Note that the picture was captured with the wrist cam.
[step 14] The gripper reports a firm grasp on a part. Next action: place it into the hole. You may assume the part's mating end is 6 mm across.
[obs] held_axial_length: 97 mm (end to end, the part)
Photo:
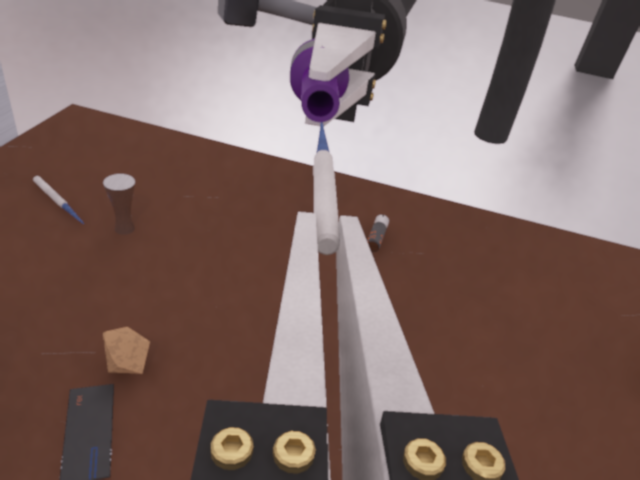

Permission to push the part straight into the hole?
Yes. It's lined up and straight, so guide it straight in.
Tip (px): (321, 123)
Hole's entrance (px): (320, 103)
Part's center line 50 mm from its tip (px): (323, 173)
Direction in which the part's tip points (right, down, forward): [-0.01, -0.54, 0.84]
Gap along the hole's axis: 31.2 mm
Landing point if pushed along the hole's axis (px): (320, 100)
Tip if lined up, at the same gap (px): (321, 127)
